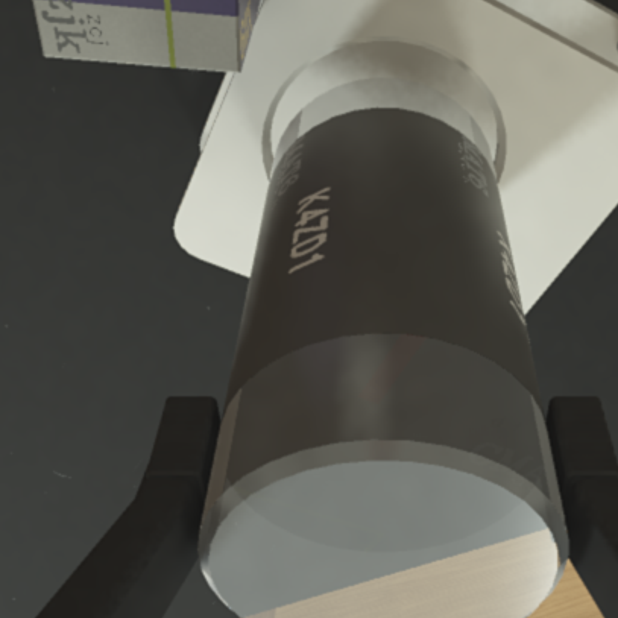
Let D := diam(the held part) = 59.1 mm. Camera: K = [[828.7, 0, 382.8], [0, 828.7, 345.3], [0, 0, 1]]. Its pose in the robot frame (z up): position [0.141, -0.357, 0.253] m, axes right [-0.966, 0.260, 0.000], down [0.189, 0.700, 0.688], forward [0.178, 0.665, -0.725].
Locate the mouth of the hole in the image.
(384, 155)
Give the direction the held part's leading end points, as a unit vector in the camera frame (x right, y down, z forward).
[0.00, -0.66, 0.75]
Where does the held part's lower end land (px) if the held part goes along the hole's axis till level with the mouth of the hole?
(383, 164)
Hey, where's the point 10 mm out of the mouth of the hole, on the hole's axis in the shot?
(384, 175)
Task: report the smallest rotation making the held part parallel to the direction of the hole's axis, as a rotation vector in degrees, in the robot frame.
[-2, 0, 0]
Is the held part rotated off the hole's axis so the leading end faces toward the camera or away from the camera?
away
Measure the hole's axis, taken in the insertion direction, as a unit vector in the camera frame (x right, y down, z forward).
[0.00, -0.69, 0.73]
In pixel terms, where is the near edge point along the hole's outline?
(384, 44)
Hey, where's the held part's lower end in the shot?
(383, 180)
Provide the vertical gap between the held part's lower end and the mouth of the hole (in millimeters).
7.9 mm
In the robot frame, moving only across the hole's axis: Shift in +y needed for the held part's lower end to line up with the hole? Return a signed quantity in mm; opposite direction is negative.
-2.5
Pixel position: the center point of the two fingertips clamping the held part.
(383, 432)
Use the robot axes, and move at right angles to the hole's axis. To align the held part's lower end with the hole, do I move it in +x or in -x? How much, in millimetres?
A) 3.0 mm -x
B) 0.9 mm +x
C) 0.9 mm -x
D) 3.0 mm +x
C
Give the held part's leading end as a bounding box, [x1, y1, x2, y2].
[280, 82, 485, 262]
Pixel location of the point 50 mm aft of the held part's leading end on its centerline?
(383, 295)
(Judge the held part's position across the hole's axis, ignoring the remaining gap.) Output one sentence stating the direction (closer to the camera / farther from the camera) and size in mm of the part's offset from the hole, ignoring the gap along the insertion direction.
The part is 2.7 mm farther from the camera.
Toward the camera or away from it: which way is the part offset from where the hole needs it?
Away
